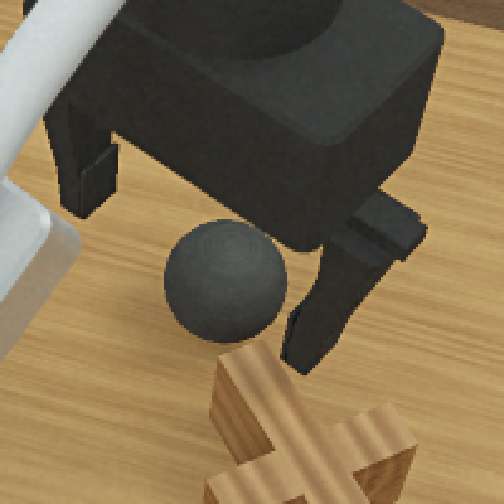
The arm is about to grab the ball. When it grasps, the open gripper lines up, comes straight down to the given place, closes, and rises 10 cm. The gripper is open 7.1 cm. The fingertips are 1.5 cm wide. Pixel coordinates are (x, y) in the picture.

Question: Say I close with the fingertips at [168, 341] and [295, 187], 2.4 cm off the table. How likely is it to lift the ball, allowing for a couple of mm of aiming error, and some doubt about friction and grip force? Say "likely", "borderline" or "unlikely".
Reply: borderline
